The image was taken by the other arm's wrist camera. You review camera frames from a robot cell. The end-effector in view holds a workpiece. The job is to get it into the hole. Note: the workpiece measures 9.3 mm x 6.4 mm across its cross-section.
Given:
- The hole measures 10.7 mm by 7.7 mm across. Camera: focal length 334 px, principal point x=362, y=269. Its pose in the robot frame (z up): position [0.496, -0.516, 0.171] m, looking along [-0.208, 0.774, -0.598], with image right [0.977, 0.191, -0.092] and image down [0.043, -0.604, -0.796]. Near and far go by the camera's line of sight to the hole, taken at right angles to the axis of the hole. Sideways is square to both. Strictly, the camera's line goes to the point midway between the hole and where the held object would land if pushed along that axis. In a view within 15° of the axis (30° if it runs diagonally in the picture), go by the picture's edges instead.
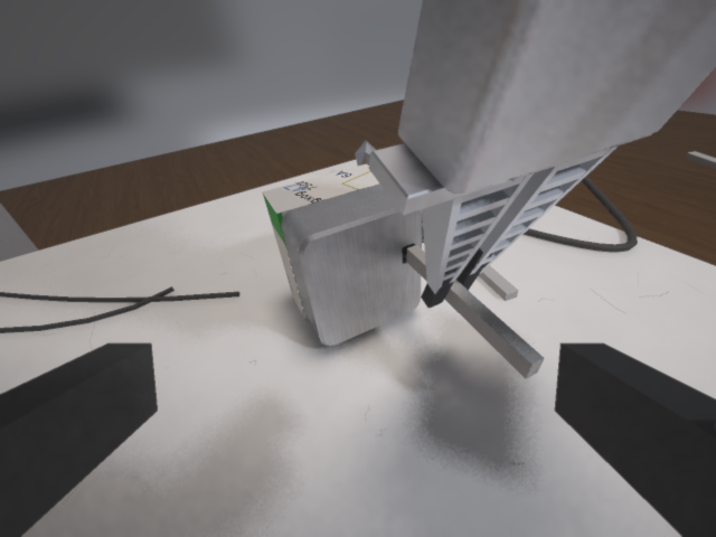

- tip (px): x=411, y=253
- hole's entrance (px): x=408, y=253
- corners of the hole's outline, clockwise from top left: x=402, y=247, x=414, y=243, x=414, y=259, x=402, y=264
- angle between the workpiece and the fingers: 73 degrees
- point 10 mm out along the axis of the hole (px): x=419, y=262
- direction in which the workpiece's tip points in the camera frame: [-0.45, -0.55, 0.70]
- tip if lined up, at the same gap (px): x=410, y=255
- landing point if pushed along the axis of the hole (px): x=410, y=252
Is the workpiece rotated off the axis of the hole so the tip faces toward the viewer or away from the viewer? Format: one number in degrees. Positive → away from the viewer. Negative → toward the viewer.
-3
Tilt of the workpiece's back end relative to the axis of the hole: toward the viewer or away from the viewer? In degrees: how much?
away, 3 degrees
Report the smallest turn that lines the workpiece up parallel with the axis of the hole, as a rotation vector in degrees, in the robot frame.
[-3, -2, 0]
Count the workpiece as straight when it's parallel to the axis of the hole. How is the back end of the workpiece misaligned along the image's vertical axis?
Tilted down
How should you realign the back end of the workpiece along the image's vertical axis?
Tilt it up
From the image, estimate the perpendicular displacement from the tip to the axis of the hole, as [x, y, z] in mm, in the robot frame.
[-0.6, -0.5, -0.8]
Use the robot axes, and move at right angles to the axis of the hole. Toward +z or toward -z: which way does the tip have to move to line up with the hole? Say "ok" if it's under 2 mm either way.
ok
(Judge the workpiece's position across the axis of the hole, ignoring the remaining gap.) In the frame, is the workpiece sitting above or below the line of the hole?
Above
